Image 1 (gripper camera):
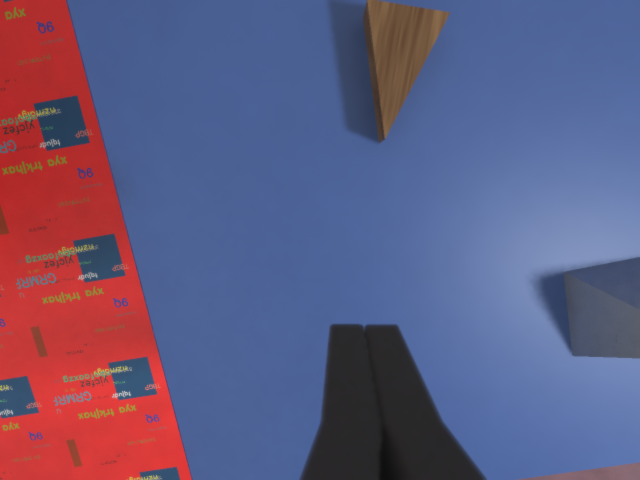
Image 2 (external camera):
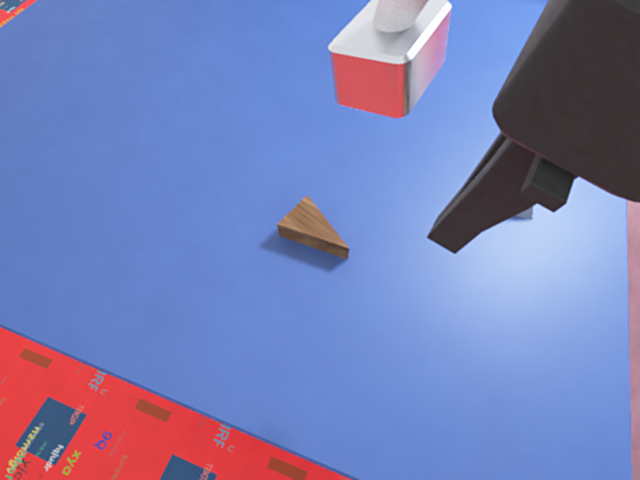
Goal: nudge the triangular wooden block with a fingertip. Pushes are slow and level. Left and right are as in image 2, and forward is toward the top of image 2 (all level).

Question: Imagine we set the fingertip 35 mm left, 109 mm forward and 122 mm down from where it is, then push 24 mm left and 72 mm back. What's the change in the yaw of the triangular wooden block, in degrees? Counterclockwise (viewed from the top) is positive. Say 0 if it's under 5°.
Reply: -32
